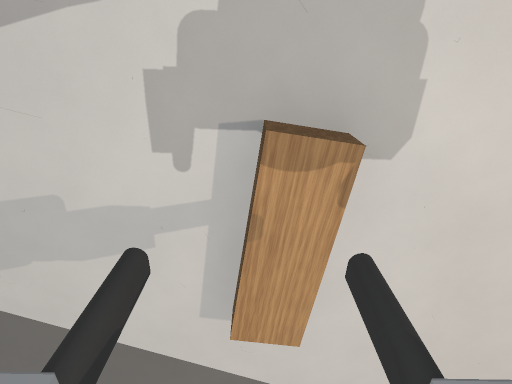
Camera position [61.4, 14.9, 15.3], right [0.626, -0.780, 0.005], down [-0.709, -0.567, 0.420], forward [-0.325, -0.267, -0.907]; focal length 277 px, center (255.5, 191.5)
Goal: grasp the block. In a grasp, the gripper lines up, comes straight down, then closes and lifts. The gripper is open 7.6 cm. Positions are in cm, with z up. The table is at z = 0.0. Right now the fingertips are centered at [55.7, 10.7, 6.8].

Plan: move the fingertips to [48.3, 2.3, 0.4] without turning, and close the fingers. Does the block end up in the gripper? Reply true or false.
false

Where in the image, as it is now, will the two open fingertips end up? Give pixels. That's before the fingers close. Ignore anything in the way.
[226, 323] and [326, 325]

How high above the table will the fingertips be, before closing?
0.4 cm

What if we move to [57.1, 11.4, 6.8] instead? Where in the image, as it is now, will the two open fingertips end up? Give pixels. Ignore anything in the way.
[152, 229] and [361, 234]
